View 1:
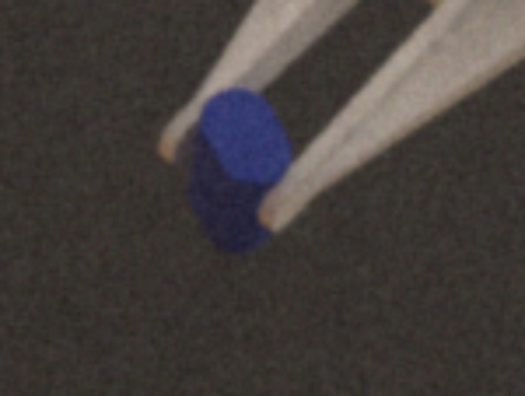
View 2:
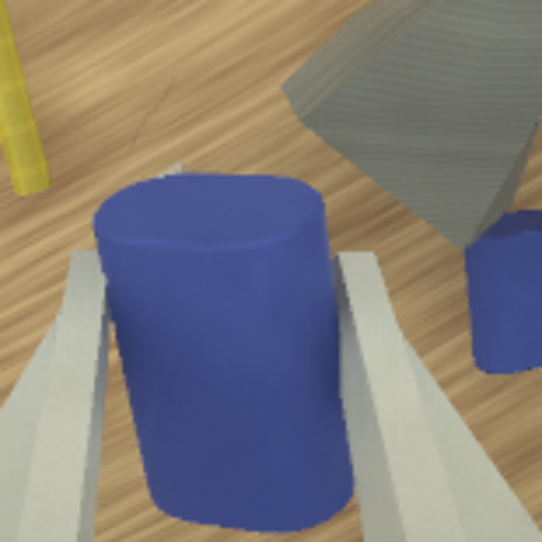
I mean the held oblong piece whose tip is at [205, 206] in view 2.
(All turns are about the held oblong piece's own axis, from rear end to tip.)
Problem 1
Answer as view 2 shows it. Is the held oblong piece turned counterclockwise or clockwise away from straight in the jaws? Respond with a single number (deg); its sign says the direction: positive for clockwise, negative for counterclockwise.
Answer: 23
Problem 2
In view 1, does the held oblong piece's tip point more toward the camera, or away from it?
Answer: Toward
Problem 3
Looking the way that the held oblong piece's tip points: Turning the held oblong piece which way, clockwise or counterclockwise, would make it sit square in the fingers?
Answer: Clockwise
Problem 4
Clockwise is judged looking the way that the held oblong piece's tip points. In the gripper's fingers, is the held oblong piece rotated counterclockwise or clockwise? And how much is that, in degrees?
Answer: 23° counterclockwise
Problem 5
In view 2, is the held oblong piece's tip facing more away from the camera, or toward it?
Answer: Toward
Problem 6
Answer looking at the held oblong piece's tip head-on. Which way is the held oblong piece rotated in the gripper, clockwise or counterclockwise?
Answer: Clockwise
